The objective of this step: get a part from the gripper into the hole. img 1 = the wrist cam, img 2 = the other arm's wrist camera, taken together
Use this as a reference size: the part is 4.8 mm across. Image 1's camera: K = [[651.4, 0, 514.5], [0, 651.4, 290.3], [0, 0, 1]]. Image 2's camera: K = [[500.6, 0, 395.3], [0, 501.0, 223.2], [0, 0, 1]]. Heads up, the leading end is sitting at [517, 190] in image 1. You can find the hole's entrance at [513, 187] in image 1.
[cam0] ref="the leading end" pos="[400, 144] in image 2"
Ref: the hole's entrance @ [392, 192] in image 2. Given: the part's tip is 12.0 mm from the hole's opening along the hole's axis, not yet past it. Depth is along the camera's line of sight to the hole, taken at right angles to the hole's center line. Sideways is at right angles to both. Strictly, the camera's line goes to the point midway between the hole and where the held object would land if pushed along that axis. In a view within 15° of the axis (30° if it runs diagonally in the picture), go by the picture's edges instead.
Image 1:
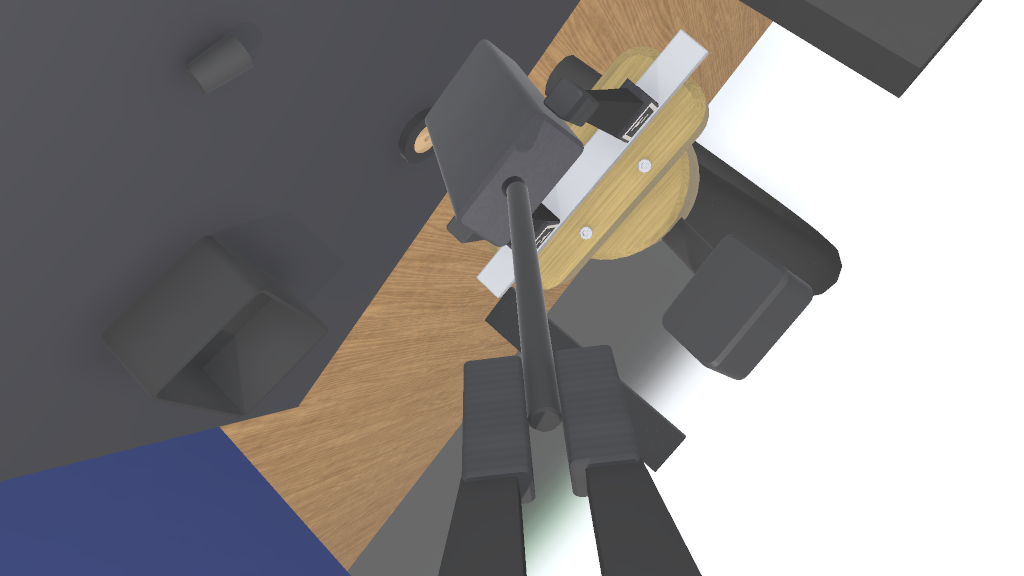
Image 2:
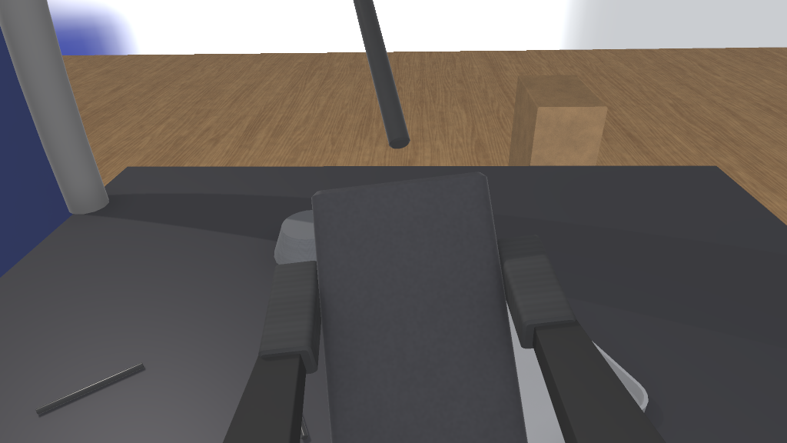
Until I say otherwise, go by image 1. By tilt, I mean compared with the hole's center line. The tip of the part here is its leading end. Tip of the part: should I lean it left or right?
Left.

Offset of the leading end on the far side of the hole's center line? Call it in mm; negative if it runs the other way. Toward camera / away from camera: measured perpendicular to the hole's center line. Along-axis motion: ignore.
-5.4

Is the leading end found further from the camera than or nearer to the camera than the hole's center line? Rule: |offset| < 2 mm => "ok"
Nearer
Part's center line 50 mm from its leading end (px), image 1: [533, 327]
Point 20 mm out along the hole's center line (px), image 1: [533, 226]
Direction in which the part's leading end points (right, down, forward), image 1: [-0.05, -0.57, 0.82]
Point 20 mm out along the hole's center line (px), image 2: [382, 103]
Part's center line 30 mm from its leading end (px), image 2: [372, 35]
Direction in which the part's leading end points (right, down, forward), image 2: [0.22, 0.92, -0.32]
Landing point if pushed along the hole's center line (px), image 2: [406, 196]
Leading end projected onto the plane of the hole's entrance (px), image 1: [506, 169]

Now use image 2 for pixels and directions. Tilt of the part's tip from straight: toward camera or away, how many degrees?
Toward, 7°

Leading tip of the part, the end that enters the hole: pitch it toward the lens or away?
Away

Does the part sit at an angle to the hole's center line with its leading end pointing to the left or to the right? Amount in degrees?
Right, 7°

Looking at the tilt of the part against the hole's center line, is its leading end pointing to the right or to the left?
Right
